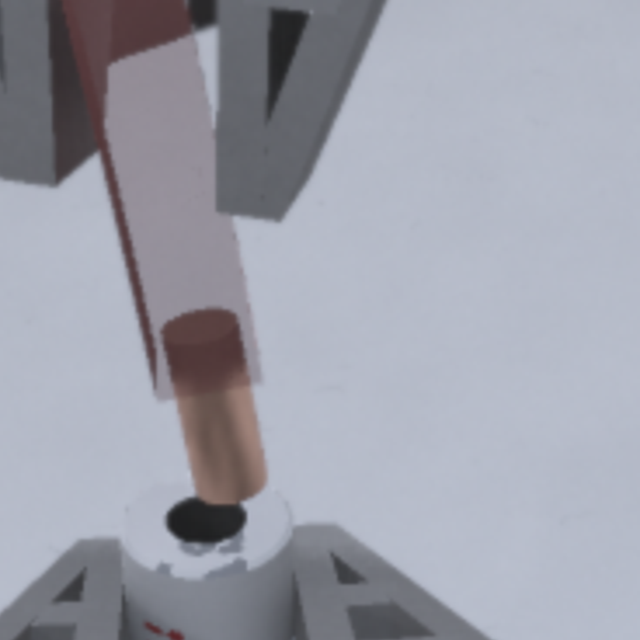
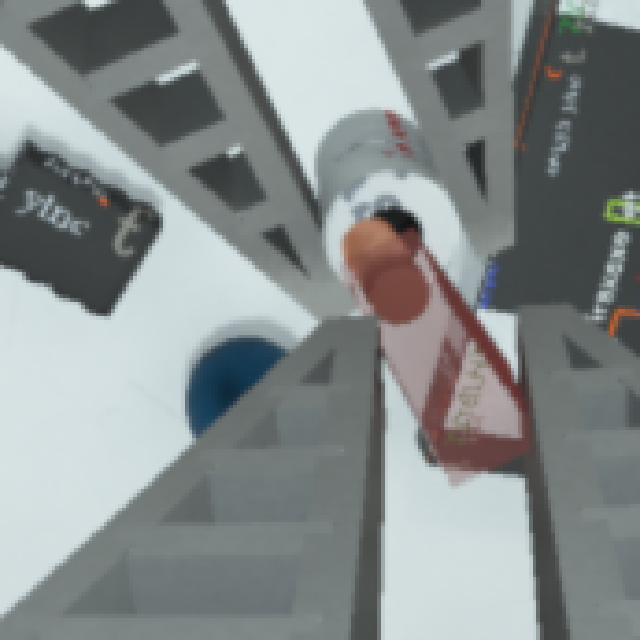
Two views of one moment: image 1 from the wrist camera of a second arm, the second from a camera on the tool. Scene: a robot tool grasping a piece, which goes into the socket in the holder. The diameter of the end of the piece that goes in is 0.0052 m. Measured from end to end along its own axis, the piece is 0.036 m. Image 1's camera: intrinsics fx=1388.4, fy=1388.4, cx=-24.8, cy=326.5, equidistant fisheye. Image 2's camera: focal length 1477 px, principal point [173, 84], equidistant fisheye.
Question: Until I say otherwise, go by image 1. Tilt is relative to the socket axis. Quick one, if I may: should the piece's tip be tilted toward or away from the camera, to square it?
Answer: Away
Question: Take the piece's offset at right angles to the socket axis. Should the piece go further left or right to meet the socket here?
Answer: left
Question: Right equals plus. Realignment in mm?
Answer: -1.9 mm
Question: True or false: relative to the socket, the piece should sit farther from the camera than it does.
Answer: True
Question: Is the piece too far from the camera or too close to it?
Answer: Too close to the camera, by 1.6 mm.
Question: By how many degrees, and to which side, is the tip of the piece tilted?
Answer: 7° to the right
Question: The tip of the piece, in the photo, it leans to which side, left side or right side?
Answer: right
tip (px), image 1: [231, 484]
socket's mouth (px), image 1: [205, 518]
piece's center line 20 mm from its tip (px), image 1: [175, 215]
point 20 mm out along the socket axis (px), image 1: [188, 266]
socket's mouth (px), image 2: [391, 236]
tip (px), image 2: [369, 244]
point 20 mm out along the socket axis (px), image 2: [413, 320]
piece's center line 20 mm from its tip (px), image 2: [423, 333]
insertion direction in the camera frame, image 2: [0.05, -0.23, 0.97]
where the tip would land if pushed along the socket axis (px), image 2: [366, 230]
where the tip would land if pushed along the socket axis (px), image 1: [233, 530]
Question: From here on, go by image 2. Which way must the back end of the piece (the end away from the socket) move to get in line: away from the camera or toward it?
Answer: Toward it
